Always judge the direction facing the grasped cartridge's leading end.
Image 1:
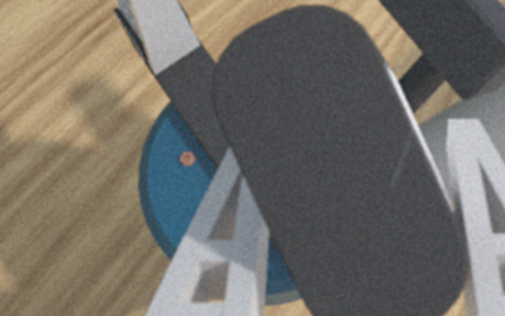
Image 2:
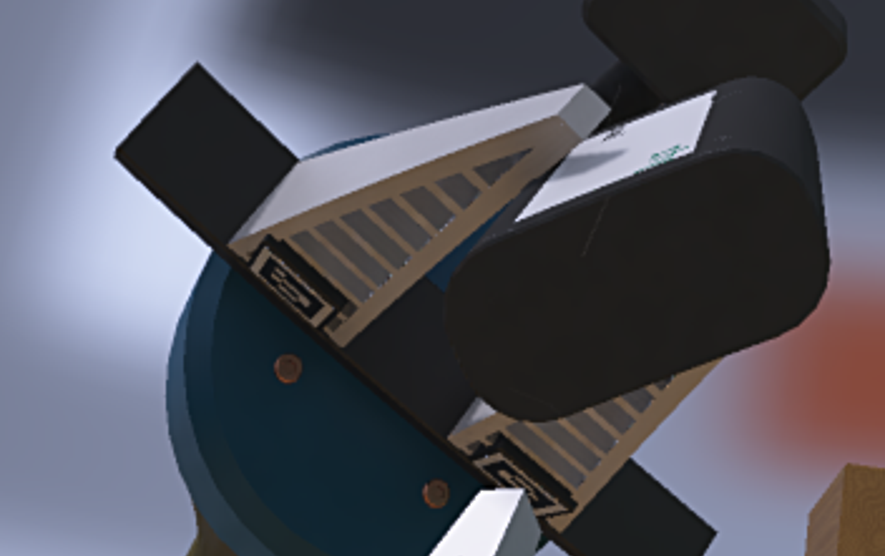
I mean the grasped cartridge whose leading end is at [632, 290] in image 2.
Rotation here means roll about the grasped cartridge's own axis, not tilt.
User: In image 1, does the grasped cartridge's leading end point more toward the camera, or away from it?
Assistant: away
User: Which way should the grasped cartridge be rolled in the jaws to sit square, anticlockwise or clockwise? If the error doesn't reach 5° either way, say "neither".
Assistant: anticlockwise
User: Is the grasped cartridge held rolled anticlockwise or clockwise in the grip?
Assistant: clockwise
